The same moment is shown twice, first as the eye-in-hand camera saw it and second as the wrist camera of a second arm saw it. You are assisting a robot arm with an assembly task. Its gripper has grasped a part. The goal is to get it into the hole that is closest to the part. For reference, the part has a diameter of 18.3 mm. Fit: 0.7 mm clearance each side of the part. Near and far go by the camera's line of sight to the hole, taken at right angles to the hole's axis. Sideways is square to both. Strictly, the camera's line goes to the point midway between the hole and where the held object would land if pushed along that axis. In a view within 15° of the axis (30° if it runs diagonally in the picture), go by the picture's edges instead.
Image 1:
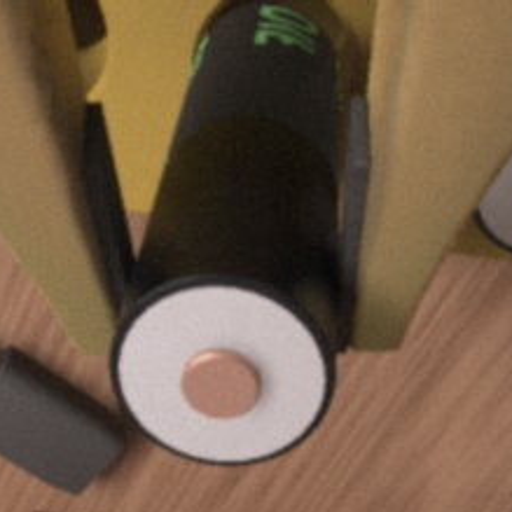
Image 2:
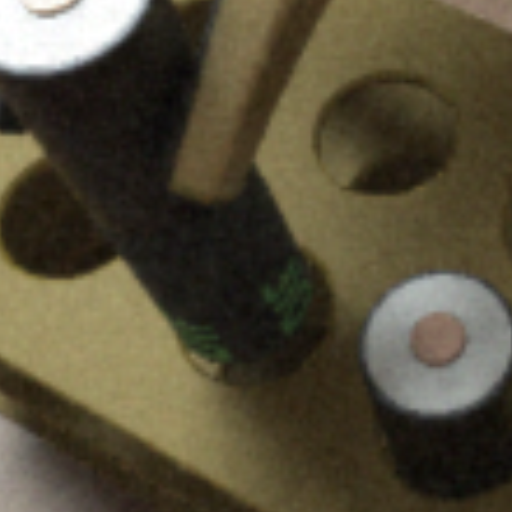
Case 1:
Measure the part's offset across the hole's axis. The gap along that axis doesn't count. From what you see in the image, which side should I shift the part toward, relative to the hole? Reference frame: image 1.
The right
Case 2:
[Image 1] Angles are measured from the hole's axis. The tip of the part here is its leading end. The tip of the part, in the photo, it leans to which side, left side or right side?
right
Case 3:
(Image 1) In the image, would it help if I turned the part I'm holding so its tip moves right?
No
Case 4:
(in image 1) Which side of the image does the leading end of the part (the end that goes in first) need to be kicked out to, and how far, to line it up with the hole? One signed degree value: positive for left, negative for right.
3°
